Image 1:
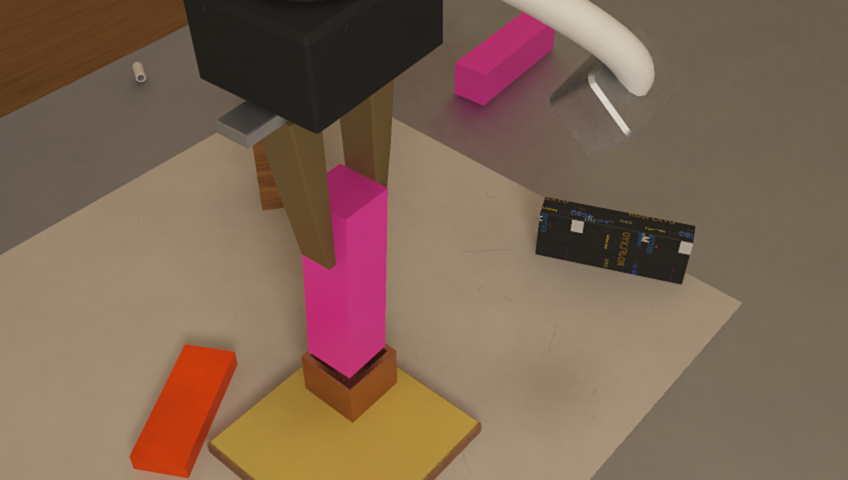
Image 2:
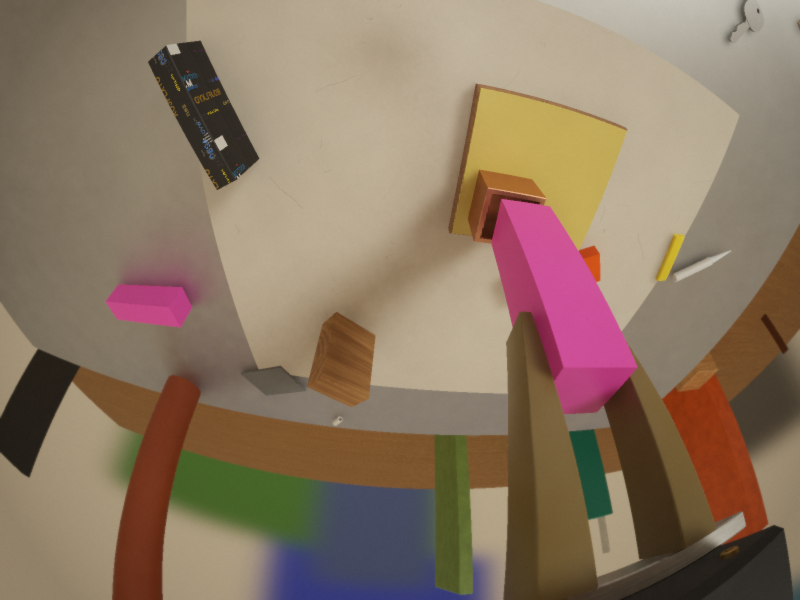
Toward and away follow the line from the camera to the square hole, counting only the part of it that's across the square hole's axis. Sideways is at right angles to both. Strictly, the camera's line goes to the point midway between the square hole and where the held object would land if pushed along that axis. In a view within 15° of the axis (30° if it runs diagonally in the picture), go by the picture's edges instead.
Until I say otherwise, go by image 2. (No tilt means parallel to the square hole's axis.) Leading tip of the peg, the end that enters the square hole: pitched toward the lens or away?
Away
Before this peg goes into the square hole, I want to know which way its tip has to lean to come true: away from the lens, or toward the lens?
Toward the lens
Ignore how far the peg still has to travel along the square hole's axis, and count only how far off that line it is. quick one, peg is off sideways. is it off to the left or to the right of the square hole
to the right
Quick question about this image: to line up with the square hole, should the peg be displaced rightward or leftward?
It should be displaced leftward.
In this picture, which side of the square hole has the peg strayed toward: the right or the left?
It has strayed toward the right.
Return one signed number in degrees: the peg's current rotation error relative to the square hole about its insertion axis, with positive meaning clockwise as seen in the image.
-2.8
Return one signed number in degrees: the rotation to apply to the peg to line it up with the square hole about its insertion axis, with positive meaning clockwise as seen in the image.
2.8
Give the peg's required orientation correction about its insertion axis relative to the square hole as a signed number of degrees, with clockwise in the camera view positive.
2.8°
